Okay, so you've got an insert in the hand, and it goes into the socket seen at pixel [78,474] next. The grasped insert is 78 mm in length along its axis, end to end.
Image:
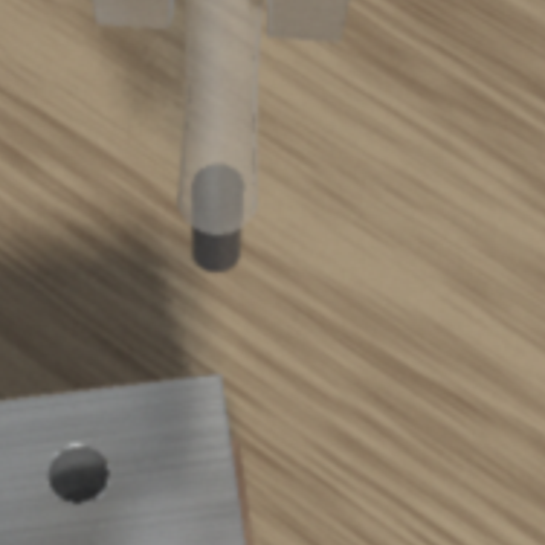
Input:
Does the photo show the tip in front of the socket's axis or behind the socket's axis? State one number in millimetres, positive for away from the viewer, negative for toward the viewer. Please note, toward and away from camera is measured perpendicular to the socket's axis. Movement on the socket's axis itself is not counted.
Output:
+28.4
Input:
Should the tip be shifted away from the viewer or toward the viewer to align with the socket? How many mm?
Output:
28.4 mm toward
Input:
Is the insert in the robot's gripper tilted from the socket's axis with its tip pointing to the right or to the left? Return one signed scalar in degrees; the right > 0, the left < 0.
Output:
-1
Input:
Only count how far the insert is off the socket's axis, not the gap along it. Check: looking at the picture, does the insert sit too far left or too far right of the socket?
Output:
Too far right
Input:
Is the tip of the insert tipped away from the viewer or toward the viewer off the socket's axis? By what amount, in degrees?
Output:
0°
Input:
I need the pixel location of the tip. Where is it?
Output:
[215, 252]
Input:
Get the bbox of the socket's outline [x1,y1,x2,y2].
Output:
[48, 445, 109, 503]
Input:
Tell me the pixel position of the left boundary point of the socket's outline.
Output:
[48, 476]
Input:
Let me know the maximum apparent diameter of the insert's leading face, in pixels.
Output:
50
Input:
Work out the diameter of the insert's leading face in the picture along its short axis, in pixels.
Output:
43
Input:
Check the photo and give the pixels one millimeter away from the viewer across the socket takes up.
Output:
8.0
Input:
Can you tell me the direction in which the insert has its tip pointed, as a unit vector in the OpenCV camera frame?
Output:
[-0.04, 0.58, 0.81]
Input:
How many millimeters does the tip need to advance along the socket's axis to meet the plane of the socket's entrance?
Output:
0.2 mm
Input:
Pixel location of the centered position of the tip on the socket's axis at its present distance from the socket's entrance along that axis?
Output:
[78, 473]
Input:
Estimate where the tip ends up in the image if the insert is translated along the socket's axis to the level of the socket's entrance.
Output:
[215, 253]
